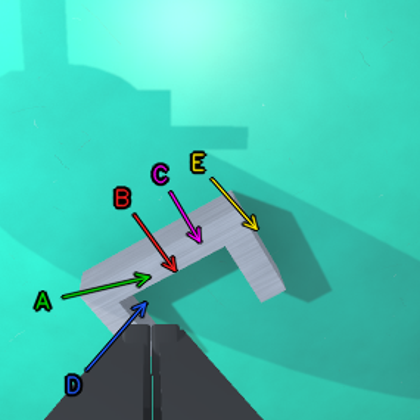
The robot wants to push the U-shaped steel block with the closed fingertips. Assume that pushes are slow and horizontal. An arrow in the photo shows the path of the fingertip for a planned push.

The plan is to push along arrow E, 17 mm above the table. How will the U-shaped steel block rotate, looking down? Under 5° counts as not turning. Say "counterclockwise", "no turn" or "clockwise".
clockwise
